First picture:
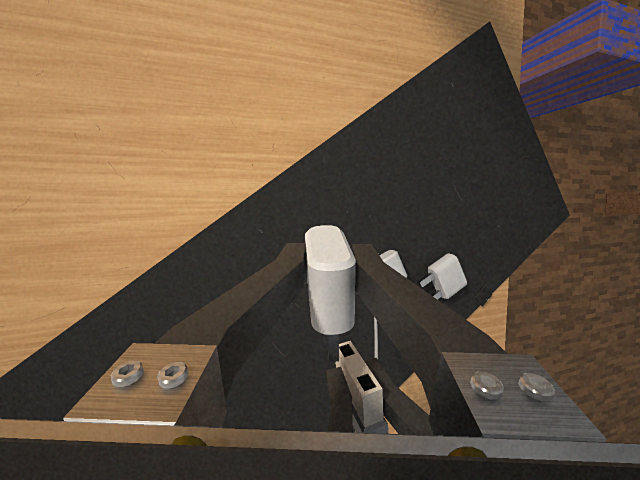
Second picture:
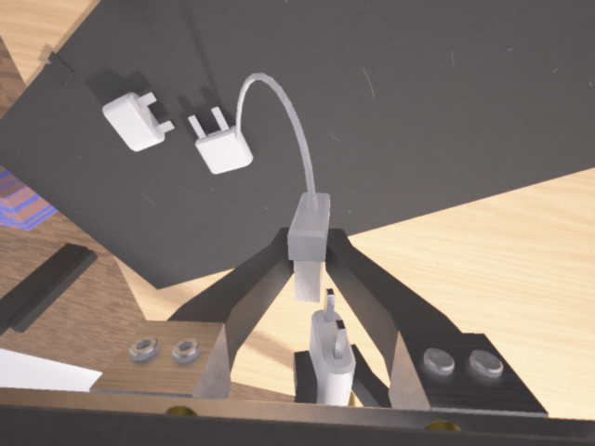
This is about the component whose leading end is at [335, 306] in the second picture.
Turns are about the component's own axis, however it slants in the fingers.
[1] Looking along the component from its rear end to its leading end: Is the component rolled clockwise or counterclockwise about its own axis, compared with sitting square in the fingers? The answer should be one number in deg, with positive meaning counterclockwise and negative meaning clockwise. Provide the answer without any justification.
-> 7
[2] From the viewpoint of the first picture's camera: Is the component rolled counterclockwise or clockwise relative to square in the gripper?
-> counterclockwise
